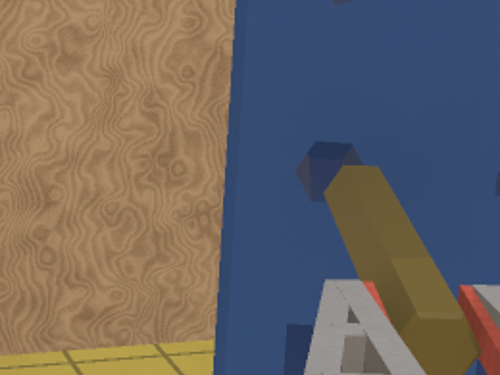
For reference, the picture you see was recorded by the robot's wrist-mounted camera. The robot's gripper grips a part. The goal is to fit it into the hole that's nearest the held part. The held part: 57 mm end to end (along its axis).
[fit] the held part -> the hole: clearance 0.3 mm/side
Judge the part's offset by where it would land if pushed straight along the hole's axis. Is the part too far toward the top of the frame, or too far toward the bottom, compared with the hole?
Too far toward the bottom

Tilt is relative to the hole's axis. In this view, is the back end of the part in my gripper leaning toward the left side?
No

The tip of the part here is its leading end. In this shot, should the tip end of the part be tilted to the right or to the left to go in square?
It should be tilted to the right.

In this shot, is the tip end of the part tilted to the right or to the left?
It's tilted to the left.

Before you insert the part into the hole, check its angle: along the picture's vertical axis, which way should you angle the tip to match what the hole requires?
Down

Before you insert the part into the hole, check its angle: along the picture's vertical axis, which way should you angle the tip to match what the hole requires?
Down

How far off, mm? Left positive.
-3.7 mm

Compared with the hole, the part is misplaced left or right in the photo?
Right

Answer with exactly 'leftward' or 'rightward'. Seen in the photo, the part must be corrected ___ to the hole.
leftward
